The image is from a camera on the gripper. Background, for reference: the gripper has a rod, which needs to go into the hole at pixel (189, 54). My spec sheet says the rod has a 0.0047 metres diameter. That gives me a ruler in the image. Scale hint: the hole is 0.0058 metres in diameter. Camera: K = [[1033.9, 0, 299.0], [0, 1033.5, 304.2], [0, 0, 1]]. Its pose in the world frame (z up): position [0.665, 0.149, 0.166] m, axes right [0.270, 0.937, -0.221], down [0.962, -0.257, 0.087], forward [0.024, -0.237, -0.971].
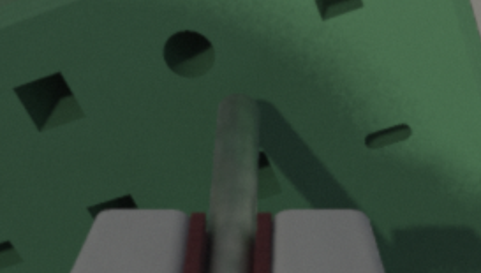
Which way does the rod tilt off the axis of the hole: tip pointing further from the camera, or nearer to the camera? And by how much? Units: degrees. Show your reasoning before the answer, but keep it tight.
If it were straight, the rod would be seen about 30° from end-on
It's seen about 31° from end-on
Its rear end leans 31 - 30 = 1° further from the camera, so its tip points nearer to the camera
So: Nearer, 1°
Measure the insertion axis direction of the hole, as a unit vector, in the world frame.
[-0.60, 0.00, -0.80]
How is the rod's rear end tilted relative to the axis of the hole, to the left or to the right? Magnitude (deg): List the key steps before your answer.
Tip at (238, 111)
20 mm back along its center line: (232, 217)
If it were straight, that would be at (227, 215)
The difference has a component of 5.9 px to the right
At about 10.27 px/mm, that's 5.9 / 10.27 = 0.6 mm
Its rear end leans asin(0.6 / 20) = 2° that way, so its tip points to the left
So: Right, 2°
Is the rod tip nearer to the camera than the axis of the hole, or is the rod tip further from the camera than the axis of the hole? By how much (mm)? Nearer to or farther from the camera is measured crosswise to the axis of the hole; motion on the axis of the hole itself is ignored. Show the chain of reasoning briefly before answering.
Tip at (238, 111), hole at (189, 54)
Gap along the axis ≈ 3.7 mm
Pushed straight in, it lands at (240, 95)
Its miss has a component of 30.9 px further from the camera
Scale that way ≈ 7.91 px/mm
Offset = 30.9 / 7.91 = 3.9 mm
So: Further, 3.9 mm
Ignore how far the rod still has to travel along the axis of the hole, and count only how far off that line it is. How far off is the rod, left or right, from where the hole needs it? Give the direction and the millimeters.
6.5 mm right
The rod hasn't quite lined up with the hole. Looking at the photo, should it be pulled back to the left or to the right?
It should be pulled back to the left.
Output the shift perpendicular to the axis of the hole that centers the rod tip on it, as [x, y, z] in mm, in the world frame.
[-5.3, -3.5, 4.0]
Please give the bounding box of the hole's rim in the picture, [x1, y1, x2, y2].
[163, 30, 215, 78]
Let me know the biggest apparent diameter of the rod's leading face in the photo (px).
42 px
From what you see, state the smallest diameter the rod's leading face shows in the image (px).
36 px
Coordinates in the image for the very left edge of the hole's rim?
(163, 49)
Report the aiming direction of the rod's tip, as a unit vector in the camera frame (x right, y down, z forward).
[-0.01, -0.66, 0.75]
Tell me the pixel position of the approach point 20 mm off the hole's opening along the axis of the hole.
(169, 150)
